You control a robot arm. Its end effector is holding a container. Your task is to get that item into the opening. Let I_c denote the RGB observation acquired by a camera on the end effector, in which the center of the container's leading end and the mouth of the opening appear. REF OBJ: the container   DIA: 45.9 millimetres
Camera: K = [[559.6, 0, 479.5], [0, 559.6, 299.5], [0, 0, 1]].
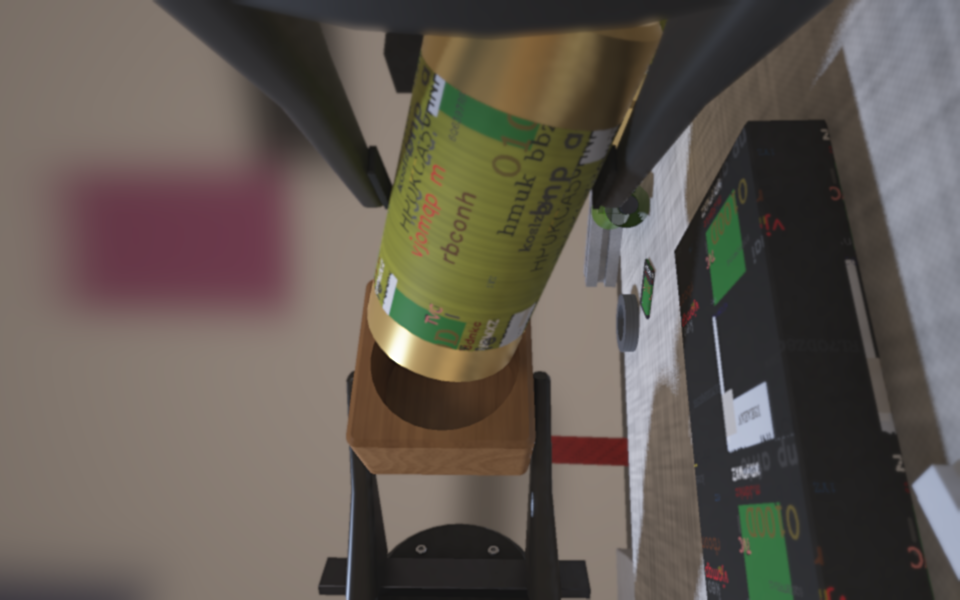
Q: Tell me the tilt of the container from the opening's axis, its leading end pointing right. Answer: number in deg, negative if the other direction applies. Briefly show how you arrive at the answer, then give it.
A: Leading end at (442, 326)
50 mm back along its center line: (489, 185)
If it were straight, that would be at (426, 224)
The difference has a component of 72.1 px right
At about 4.22 px/mm, that's 72.1 / 4.22 = 17.1 mm
Its back end leans asin(17.1 / 50) = 20° that way, so its leading end points left
=> -20

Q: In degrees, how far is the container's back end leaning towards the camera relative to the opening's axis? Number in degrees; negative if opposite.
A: -16

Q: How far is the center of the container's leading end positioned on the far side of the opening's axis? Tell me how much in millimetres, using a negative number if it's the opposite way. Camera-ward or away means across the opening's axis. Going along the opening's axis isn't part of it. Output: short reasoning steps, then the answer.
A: Leading end at (442, 326), opening at (445, 357)
Gap along the axis ≈ 18.8 mm
Pushed straight in, it lands at (446, 352)
Its miss has a component of 4.1 px farther from the camera
Scale that way ≈ 2.75 px/mm
Offset = 4.1 / 2.75 = 1.5 mm
=> 1.5
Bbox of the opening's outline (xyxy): [370, 293, 519, 429]
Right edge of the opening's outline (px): (518, 344)
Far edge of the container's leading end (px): (429, 281)
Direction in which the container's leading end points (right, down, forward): [-0.28, 0.73, 0.63]
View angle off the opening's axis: 25°
